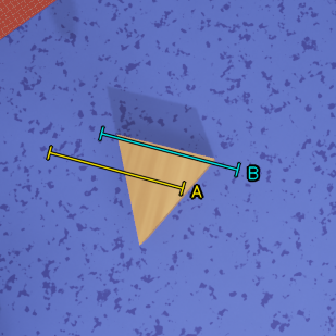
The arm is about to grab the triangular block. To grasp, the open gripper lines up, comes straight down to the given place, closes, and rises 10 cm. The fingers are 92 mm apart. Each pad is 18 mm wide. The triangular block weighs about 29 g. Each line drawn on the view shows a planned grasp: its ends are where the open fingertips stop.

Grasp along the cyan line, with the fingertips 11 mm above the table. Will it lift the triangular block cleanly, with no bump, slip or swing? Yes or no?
Yes
